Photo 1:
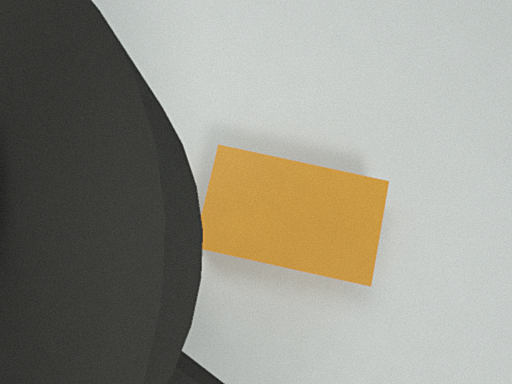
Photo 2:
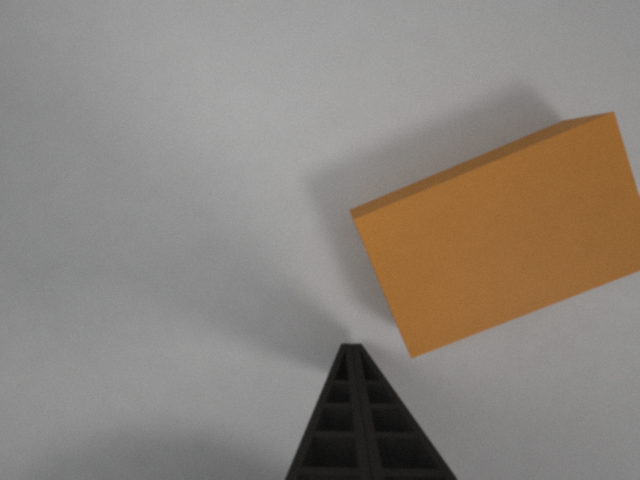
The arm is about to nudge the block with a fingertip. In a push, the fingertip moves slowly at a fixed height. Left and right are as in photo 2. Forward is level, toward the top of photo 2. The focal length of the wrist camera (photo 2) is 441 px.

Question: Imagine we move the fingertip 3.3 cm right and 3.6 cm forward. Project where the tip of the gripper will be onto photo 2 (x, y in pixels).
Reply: (449, 267)

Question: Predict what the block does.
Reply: It slides along with almost no turn.
